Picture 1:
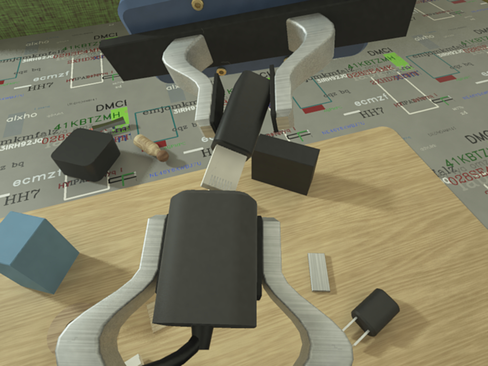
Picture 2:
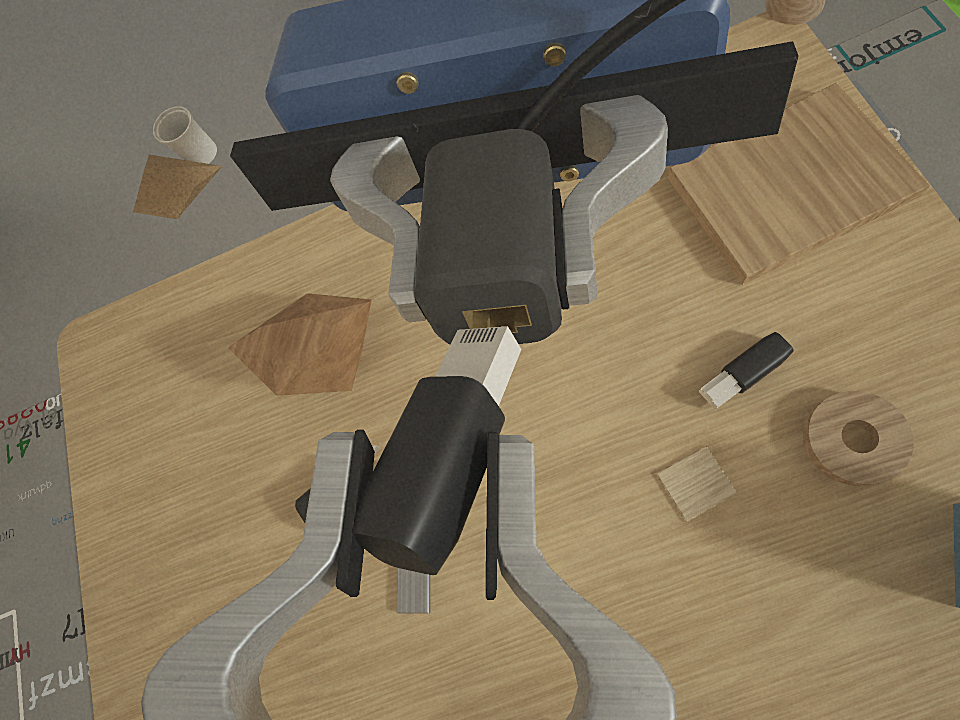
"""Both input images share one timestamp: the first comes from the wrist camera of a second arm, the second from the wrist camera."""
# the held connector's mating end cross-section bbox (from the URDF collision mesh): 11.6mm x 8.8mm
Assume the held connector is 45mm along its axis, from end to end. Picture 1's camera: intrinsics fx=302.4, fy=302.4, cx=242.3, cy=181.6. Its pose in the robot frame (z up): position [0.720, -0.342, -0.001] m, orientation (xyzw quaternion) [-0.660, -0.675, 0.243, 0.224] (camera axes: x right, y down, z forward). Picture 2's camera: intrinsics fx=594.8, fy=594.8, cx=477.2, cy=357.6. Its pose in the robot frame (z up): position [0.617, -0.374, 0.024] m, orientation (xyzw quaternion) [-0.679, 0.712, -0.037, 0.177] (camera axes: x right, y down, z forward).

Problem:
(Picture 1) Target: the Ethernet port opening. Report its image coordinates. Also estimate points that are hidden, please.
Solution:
(212, 205)

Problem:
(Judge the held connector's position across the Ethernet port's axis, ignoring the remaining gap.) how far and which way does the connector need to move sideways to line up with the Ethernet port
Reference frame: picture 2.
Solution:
1.5 mm right

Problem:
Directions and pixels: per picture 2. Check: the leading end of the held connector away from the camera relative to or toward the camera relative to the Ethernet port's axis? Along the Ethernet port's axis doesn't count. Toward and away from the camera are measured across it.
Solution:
Toward

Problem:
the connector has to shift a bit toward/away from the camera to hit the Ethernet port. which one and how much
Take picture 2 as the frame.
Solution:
away, 0.8 mm

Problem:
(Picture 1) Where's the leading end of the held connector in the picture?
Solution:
(216, 190)

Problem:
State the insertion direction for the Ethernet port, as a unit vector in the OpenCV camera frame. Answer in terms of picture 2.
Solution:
[0.02, -0.88, 0.47]

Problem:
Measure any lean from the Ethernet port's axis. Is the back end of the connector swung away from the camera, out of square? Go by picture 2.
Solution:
No

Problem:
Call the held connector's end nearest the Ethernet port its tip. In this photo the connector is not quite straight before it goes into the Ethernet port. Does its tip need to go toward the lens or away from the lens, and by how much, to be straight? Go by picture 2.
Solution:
Toward the lens, 8°

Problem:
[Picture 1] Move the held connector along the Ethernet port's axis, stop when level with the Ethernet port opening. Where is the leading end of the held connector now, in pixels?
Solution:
(215, 204)

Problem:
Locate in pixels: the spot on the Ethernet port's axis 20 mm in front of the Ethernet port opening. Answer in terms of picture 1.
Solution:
(215, 156)

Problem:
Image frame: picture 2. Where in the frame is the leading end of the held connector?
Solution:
(489, 338)

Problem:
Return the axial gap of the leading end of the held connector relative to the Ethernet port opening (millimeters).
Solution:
5.2

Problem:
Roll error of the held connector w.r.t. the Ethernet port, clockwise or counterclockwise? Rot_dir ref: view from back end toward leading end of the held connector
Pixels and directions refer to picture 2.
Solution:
Counterclockwise

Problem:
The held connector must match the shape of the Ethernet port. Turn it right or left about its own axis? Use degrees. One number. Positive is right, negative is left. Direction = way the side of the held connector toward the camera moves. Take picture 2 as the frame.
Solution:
17

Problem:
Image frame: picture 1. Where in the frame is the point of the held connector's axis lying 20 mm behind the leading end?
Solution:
(234, 140)

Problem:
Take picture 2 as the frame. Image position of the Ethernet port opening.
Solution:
(497, 318)

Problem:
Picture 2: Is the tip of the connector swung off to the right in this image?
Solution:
Yes.

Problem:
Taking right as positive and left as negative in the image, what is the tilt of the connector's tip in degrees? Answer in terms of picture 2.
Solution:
19°

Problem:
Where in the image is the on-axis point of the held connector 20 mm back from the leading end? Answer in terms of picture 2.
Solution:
(452, 421)

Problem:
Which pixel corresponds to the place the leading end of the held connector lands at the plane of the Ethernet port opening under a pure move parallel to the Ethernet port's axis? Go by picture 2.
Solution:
(490, 316)

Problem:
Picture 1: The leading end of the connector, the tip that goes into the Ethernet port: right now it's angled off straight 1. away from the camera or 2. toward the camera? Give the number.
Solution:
1

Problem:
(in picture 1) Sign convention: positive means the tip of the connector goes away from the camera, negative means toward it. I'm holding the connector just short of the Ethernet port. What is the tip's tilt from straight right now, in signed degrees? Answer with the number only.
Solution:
13
